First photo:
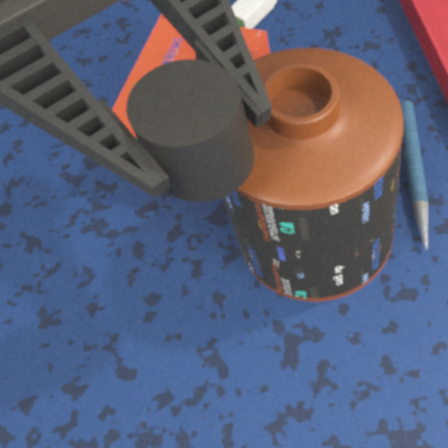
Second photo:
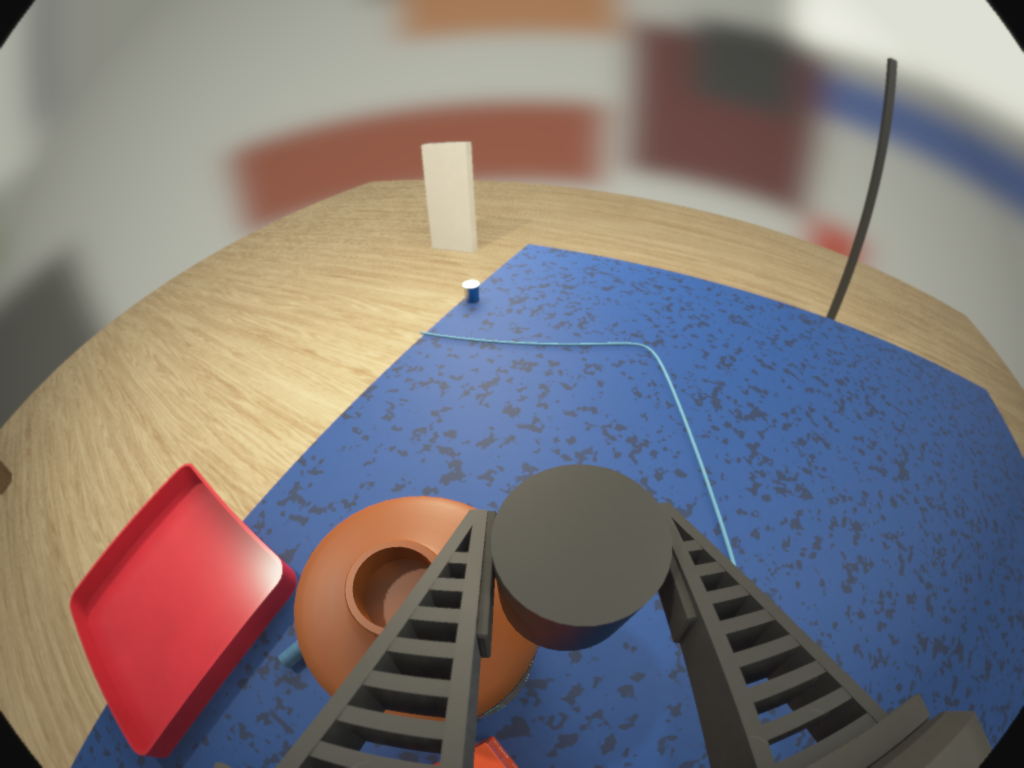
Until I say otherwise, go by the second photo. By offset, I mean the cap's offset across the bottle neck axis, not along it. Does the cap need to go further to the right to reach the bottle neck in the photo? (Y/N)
N
